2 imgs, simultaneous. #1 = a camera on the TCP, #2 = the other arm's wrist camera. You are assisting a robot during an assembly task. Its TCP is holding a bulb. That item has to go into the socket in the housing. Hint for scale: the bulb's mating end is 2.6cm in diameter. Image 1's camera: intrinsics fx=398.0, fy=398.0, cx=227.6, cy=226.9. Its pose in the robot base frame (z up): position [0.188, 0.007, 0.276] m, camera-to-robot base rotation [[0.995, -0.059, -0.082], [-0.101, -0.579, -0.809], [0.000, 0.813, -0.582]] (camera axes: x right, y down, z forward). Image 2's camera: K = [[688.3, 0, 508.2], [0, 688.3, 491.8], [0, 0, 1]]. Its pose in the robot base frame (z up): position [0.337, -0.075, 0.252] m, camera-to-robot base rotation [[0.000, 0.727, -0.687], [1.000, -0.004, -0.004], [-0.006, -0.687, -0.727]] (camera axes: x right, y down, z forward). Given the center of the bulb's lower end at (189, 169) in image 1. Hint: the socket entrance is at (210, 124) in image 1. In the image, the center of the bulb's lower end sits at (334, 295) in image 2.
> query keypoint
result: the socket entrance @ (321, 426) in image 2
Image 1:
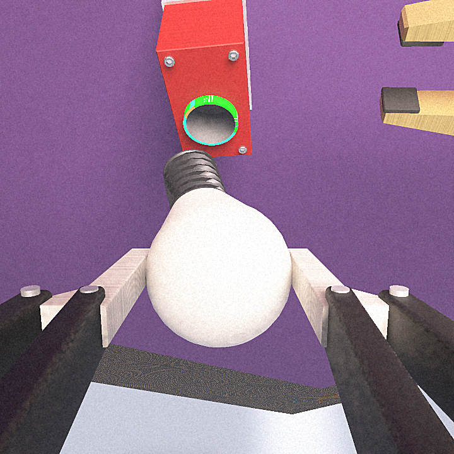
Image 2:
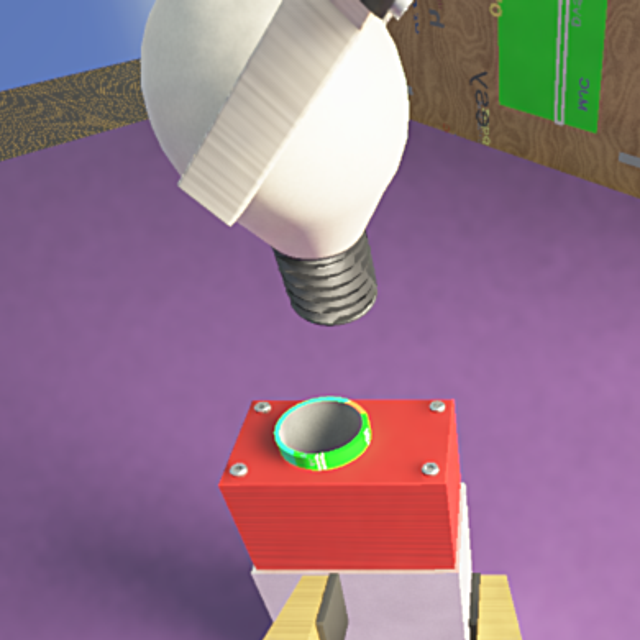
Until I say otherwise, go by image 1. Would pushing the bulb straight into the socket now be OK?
No. Swing the bulb's tail end 14.2° to the left and 4.7° away from the viewer, pivoting on its leading end. Move the bulb 9.5 mm to the right and 9.8 mm away from the viewer. Then guide it straight in.
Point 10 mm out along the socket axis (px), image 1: (210, 137)
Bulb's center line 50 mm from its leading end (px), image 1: (214, 254)
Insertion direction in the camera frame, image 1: [0.00, -0.81, 0.58]
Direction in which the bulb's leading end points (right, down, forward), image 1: [-0.25, -0.75, 0.61]
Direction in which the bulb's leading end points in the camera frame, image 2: [-0.02, 0.48, 0.88]
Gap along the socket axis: 44.3 mm
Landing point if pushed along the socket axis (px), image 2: (359, 411)
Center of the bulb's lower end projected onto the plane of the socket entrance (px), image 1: (194, 108)
